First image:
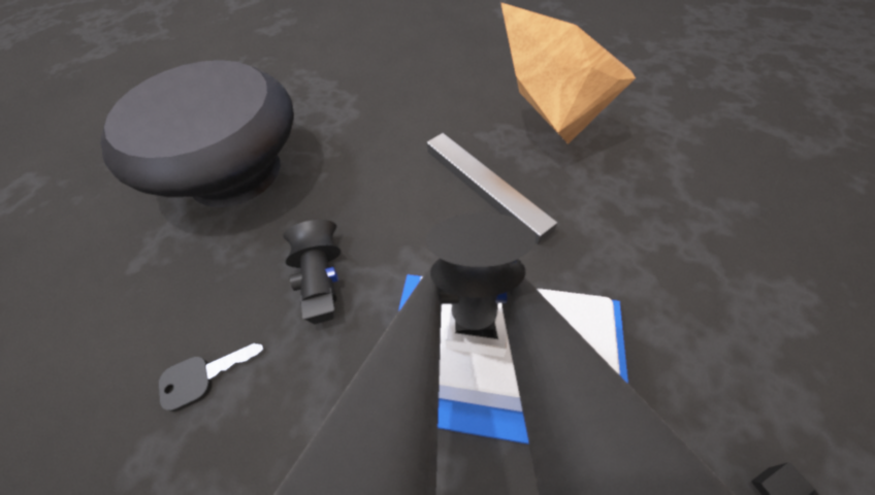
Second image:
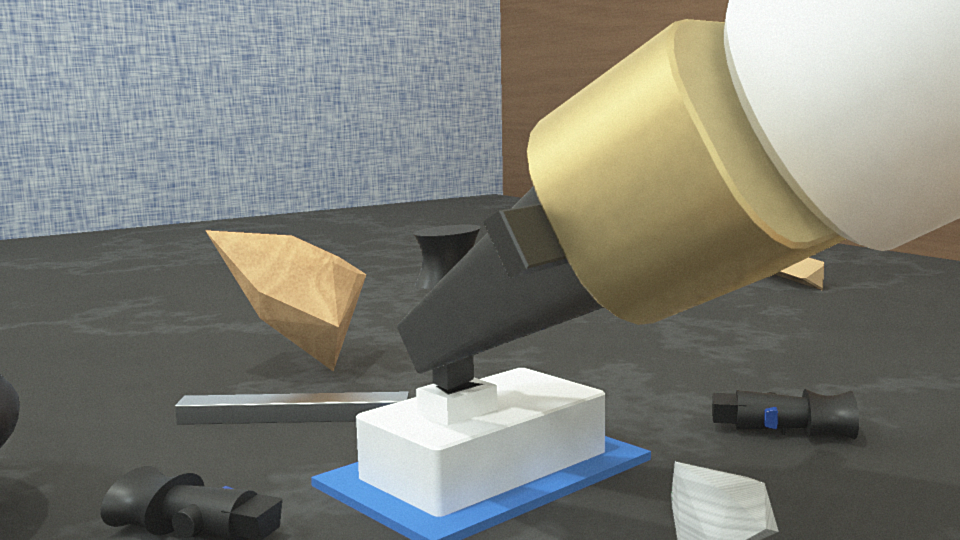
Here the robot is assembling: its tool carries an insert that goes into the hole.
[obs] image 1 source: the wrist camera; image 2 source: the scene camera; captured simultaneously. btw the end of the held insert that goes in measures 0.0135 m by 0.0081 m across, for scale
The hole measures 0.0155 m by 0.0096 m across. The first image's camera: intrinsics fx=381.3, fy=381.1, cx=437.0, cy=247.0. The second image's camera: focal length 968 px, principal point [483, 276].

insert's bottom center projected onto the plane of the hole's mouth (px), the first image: [473, 321]
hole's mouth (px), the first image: [477, 323]
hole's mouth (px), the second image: [456, 386]
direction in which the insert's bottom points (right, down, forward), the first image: [0.04, 0.56, 0.83]
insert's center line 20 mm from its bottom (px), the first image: [475, 293]
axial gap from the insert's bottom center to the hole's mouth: 1.4 mm
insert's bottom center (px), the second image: [451, 382]
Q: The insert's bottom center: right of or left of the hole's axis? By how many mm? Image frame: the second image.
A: 1.8 mm left
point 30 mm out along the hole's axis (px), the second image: [454, 295]
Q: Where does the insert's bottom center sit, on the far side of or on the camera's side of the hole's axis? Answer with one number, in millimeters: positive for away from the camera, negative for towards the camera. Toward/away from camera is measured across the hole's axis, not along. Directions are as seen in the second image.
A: -0.5
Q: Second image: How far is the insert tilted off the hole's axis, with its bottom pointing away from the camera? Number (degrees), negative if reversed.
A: 0
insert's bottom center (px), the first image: [473, 319]
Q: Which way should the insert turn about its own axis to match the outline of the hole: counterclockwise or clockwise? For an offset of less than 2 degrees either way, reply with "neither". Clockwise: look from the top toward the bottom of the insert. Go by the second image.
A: clockwise
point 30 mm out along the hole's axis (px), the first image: [482, 283]
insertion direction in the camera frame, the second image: [0.02, 0.98, 0.19]
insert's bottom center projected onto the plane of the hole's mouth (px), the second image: [451, 386]
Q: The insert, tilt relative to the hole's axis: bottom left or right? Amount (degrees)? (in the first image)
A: 0 degrees
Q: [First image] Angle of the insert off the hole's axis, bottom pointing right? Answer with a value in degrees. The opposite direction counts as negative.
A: 0
